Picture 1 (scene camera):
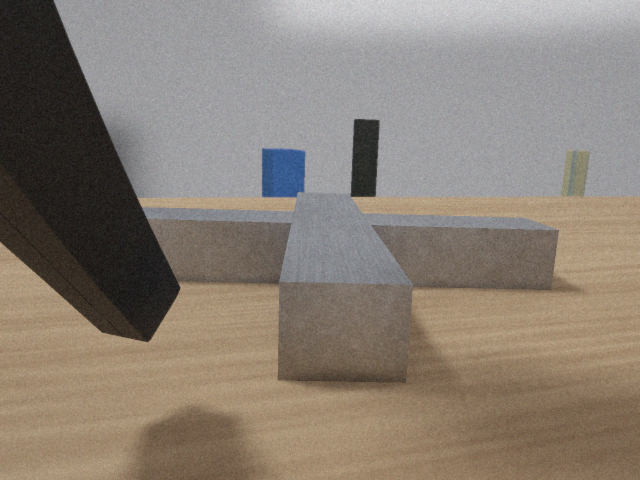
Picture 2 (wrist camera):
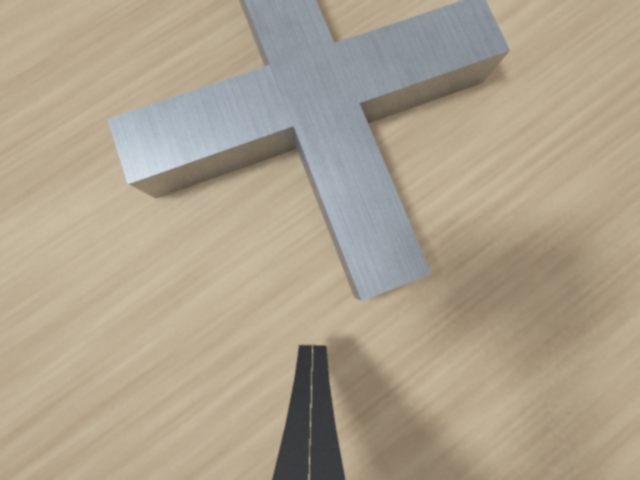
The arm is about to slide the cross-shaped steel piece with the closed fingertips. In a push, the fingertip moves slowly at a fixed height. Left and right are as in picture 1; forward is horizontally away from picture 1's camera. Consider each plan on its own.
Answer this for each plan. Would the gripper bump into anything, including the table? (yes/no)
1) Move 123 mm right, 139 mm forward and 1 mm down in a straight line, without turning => yes
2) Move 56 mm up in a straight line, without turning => no
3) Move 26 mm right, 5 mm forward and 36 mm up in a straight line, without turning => no
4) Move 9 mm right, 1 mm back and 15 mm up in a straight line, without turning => no
